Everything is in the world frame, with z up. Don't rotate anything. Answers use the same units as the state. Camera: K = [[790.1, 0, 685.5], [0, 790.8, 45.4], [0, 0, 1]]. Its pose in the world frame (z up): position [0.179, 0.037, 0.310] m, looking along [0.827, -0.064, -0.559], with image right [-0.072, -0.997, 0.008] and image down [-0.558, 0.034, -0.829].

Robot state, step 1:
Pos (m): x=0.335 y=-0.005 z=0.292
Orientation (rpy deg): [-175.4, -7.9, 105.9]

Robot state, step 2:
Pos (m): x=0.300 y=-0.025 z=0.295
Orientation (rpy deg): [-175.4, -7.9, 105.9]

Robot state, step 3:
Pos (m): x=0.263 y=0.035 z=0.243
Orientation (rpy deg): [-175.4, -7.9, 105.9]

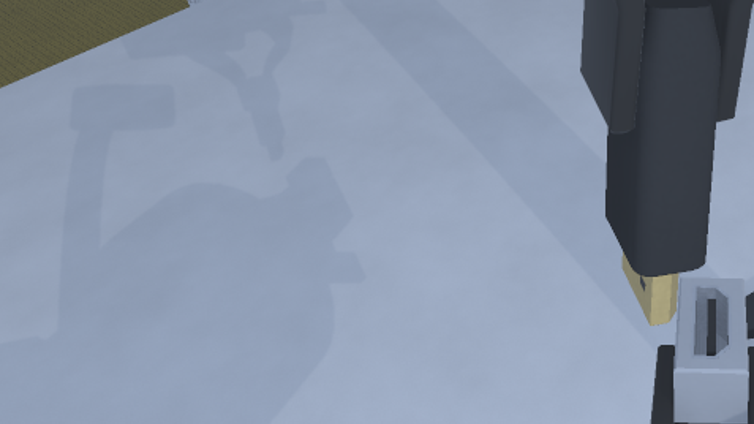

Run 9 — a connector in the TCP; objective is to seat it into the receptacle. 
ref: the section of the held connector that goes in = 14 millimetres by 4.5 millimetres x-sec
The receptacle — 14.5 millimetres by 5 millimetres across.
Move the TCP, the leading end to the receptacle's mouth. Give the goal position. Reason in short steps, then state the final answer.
Now at x=0.263 y=0.035 z=0.243
Move by x=0.001 y=-0.009 z=-0.008
x: 0.263 + 0.001 = 0.264
y: 0.035 - 0.009 = 0.026
z: 0.243 - 0.008 = 0.235
Answer: x=0.264 y=0.026 z=0.235
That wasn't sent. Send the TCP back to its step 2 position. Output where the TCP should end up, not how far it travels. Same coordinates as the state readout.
x=0.300 y=-0.025 z=0.295
